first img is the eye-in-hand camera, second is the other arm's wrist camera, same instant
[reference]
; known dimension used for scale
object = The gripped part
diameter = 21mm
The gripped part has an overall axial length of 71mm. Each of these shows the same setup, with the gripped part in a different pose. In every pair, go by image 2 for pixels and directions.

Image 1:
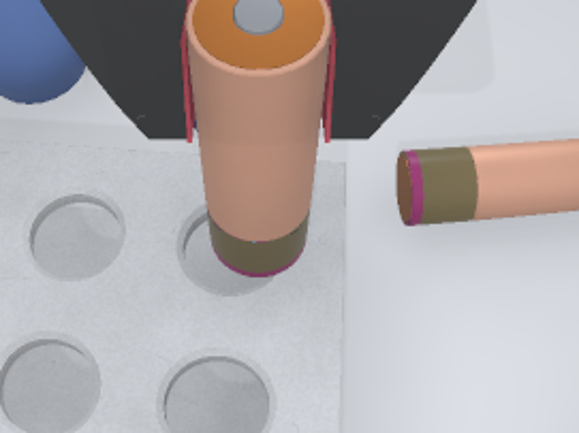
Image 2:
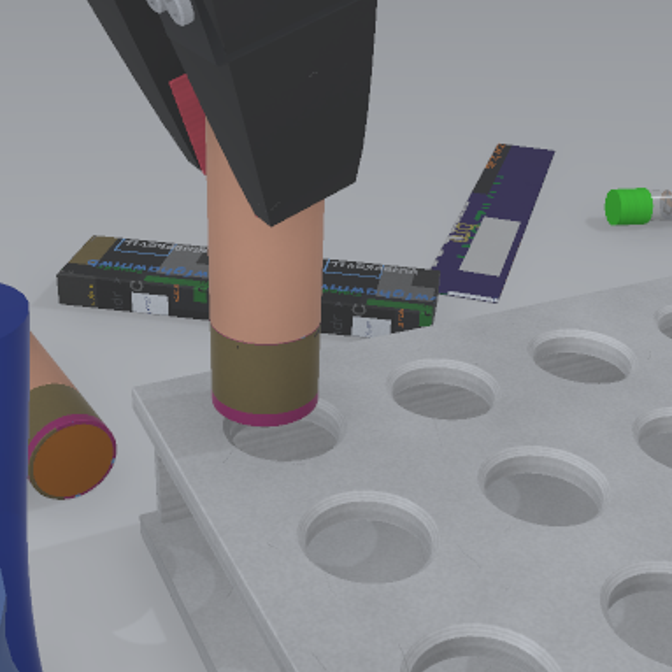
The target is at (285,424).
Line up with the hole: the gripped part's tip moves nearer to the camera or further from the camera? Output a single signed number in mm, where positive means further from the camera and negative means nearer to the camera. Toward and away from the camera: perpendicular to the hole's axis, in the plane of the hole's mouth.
-4.8
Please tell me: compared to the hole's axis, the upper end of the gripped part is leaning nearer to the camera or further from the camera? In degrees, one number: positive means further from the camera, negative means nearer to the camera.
0
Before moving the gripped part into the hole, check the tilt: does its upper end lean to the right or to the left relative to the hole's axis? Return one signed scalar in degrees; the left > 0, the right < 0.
0
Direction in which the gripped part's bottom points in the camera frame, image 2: [-0.04, 0.88, 0.47]

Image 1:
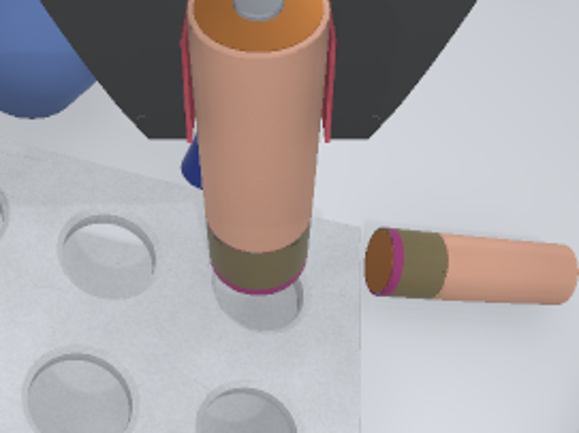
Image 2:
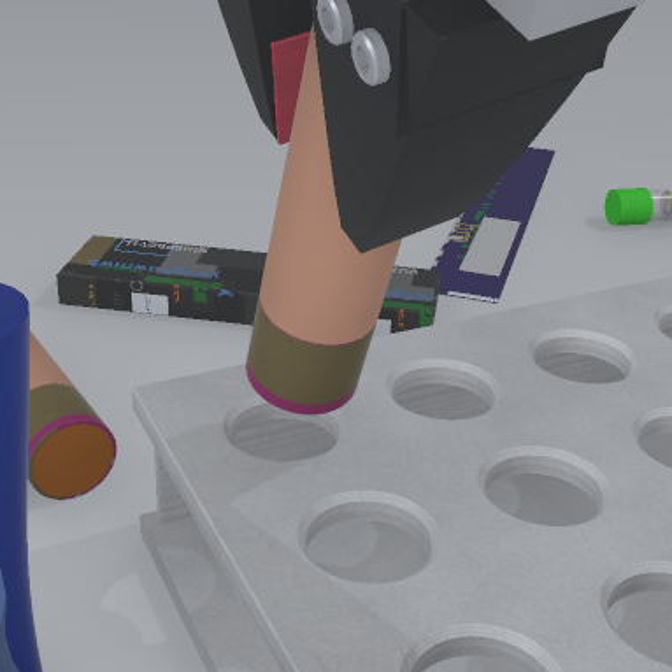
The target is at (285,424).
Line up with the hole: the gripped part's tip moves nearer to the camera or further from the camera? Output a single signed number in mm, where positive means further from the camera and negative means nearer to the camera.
4.8
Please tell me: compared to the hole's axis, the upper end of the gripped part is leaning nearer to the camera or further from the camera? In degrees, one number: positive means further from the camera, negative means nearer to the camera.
-16
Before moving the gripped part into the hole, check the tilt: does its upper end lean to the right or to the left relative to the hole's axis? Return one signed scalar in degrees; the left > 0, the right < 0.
-9
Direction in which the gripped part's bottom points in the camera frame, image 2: [-0.19, 0.71, 0.67]

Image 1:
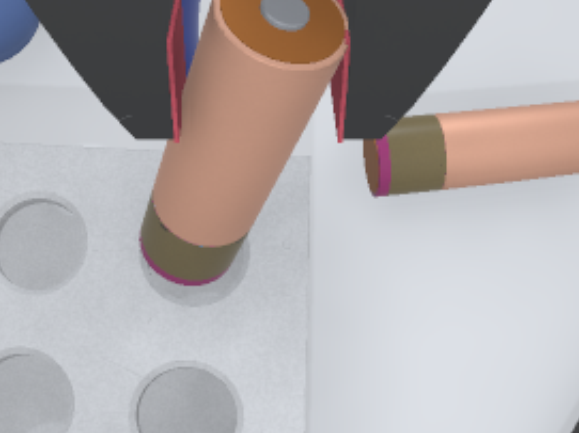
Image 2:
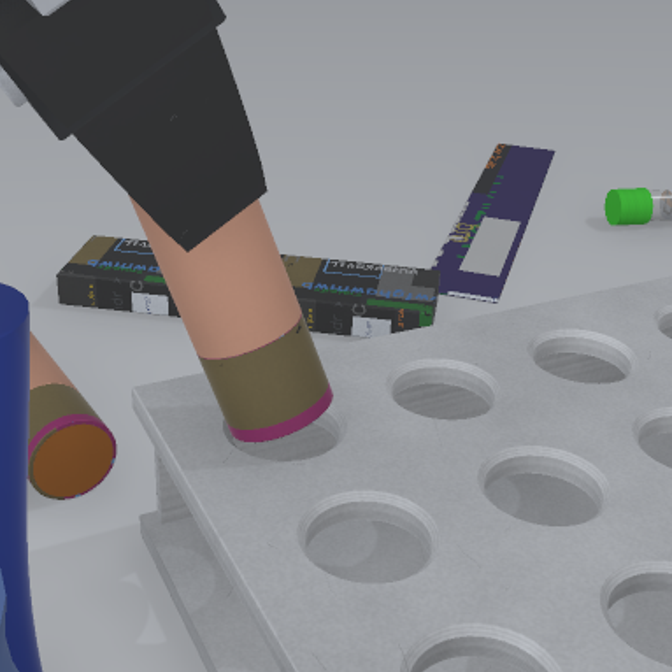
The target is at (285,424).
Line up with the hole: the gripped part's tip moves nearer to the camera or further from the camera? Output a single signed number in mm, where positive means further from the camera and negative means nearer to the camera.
1.7
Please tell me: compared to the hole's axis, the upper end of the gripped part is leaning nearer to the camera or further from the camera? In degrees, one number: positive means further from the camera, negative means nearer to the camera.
7
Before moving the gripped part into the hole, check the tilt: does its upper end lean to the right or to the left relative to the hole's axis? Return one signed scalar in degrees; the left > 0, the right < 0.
21
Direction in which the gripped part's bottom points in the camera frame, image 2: [0.32, 0.88, 0.36]

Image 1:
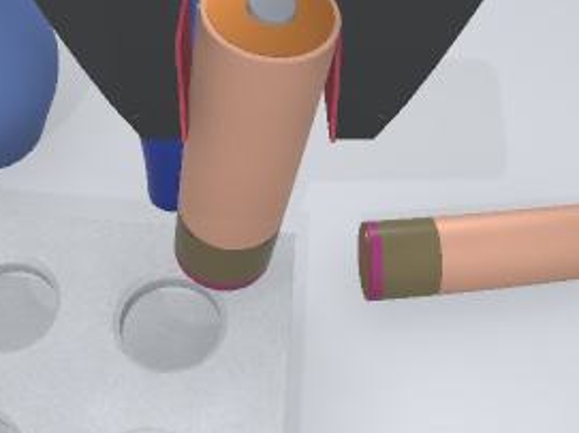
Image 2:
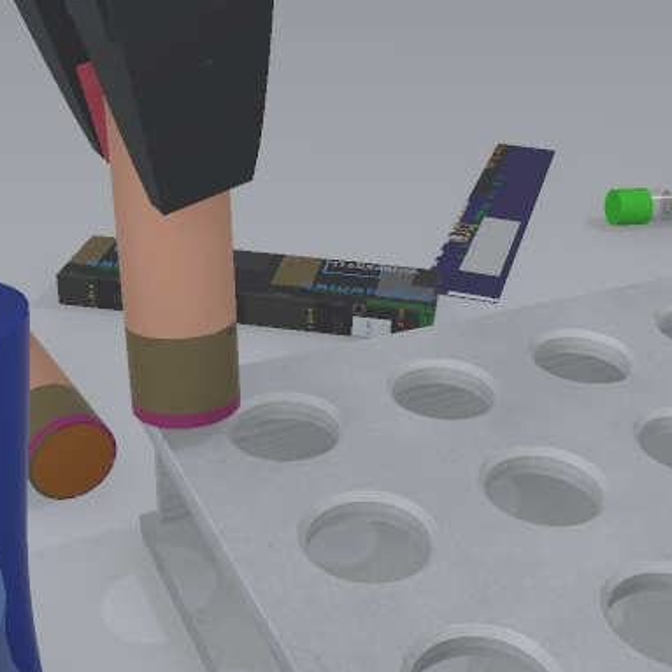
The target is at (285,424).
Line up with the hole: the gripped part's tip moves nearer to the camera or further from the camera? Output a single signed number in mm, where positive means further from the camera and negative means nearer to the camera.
-3.1
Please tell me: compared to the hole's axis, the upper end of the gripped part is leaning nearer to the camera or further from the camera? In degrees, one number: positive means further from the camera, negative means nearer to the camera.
8
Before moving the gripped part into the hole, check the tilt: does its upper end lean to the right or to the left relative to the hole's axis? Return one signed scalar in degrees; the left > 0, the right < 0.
2
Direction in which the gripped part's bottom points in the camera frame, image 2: [0.01, 0.94, 0.35]

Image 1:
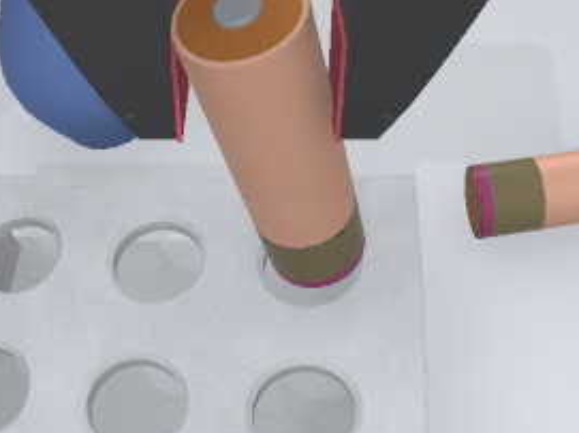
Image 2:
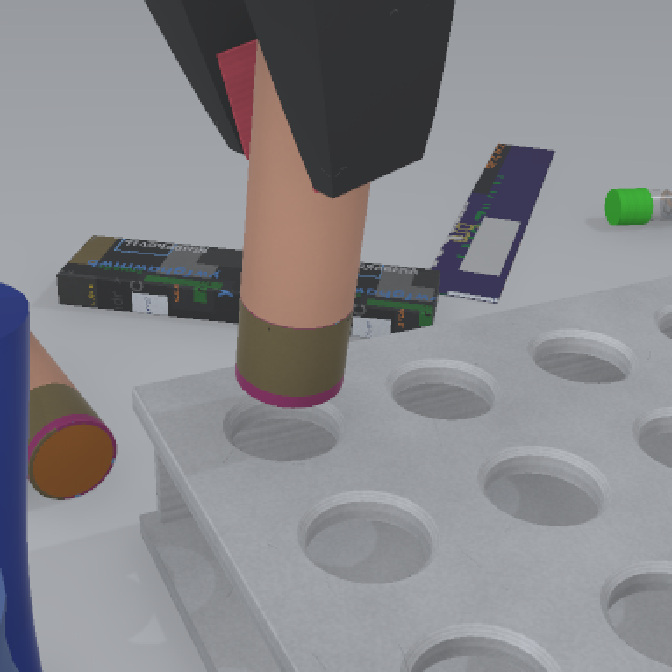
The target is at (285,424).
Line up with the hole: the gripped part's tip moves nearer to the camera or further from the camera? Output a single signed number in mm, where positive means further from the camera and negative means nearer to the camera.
-2.6
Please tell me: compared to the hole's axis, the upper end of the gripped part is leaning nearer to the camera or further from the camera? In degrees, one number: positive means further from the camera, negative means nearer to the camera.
-6
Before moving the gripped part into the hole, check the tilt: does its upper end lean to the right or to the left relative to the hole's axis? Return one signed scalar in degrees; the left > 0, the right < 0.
-4
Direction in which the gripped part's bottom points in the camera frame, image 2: [-0.11, 0.83, 0.55]
